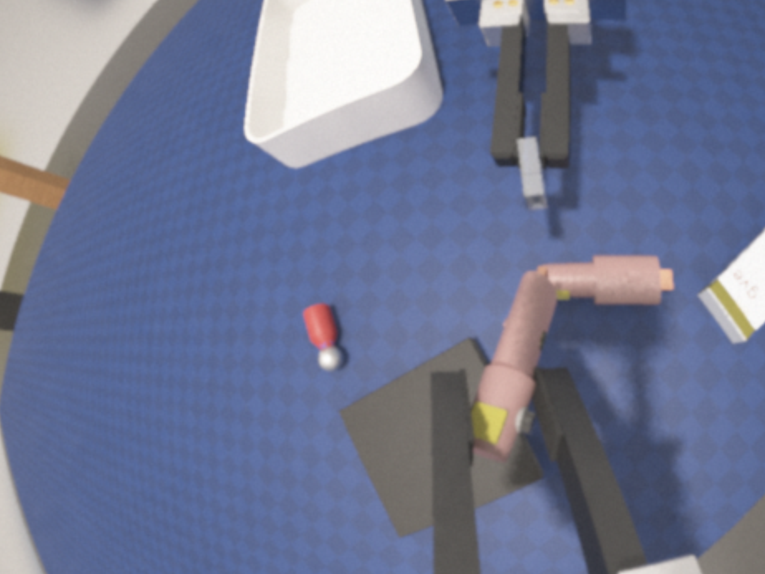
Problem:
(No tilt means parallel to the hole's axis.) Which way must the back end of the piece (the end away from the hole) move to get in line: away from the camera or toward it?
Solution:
Away from the camera

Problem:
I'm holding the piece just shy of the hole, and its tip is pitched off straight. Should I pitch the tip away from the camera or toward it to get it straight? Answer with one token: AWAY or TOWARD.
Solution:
TOWARD

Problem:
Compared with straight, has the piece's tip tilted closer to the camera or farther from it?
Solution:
Farther from the camera.

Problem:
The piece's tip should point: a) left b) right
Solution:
a

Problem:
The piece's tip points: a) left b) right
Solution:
b

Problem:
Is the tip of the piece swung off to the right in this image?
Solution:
Yes.
